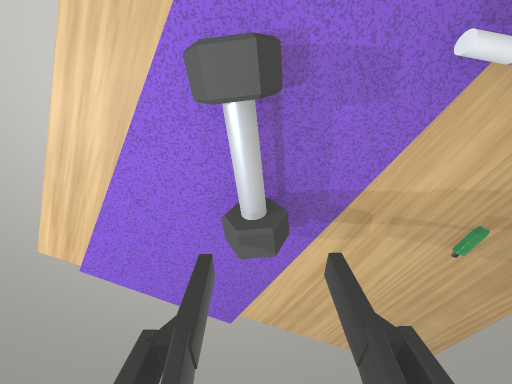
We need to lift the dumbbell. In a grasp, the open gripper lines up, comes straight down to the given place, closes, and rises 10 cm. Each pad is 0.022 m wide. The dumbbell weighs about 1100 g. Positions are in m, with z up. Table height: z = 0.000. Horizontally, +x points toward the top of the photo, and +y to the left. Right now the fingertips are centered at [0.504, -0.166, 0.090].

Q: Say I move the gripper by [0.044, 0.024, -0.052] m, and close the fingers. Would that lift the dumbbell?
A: No.
